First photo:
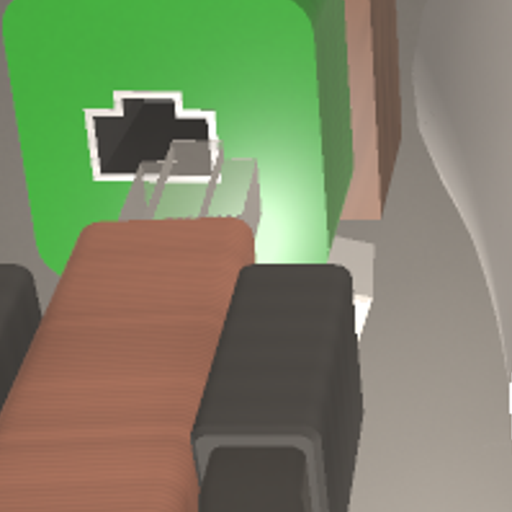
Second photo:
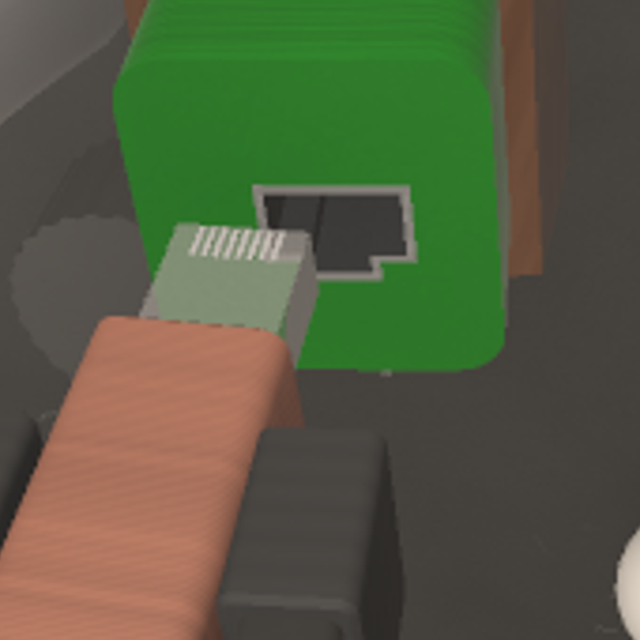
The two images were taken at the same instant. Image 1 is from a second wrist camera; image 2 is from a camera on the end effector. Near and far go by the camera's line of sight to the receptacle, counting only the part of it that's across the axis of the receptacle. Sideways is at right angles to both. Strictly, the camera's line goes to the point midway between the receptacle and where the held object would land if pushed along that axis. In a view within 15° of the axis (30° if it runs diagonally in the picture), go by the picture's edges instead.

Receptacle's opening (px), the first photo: (153, 145)
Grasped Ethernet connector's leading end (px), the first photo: (202, 185)
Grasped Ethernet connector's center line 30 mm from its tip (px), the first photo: (135, 396)
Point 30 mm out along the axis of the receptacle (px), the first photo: (45, 338)
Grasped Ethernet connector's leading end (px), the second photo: (249, 255)
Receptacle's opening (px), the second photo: (335, 224)
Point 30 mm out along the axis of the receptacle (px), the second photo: (290, 486)
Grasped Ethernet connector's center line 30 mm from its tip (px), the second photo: (152, 527)
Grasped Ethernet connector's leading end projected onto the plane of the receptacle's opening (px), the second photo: (259, 214)
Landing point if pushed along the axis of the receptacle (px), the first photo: (216, 156)
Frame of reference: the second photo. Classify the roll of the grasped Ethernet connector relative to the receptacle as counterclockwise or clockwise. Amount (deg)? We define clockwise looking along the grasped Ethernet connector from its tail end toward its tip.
0°
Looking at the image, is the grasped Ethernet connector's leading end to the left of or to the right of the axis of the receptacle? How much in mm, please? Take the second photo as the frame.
Left, 6.7 mm
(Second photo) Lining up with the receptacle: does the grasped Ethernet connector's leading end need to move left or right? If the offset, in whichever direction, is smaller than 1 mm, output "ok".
Right
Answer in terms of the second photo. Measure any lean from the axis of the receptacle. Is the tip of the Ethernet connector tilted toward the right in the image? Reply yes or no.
yes
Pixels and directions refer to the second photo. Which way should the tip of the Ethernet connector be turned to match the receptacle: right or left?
Left
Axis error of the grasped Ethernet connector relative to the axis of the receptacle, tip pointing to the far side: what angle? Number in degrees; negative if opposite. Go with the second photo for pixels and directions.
-1
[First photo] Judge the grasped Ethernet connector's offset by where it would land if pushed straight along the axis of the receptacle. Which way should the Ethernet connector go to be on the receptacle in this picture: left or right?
left
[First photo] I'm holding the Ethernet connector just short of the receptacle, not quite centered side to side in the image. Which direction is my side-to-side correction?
Leftward.
